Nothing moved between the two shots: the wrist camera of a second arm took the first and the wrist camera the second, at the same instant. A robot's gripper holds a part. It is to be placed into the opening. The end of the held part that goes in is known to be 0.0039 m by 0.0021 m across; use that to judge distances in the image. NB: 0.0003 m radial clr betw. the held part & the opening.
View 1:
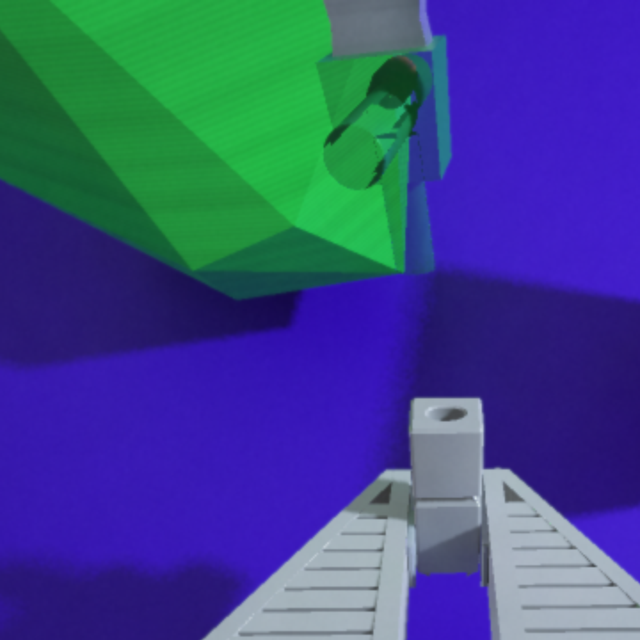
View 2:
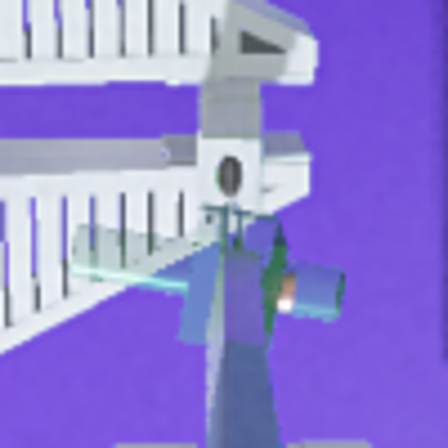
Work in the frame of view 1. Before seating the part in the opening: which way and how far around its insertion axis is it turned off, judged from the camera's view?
clockwise 8.5°
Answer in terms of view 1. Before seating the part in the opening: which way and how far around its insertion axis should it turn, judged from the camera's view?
counterclockwise 8.5°
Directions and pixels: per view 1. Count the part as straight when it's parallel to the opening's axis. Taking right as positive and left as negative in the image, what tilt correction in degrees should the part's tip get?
-5.6°
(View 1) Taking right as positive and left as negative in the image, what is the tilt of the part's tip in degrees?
5.6°
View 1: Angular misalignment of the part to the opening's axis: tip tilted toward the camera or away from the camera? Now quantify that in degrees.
toward, 0.4°
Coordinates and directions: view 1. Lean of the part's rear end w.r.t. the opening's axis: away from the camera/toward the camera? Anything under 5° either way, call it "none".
none
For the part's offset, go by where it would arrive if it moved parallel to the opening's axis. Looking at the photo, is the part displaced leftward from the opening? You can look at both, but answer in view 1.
Yes
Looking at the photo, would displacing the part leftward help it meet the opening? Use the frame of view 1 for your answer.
No
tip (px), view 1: (415, 270)
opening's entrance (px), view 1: (446, 412)
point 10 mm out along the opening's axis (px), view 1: (445, 336)
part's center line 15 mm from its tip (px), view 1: (390, 101)
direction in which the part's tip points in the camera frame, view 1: [0.11, 0.78, 0.62]
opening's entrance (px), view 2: (230, 175)
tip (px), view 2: (230, 220)
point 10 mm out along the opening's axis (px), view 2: (230, 215)
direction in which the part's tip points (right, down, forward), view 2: [-0.03, -0.36, 0.93]
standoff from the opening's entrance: 18 mm
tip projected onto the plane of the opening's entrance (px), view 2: (229, 149)
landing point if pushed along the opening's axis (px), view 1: (421, 413)
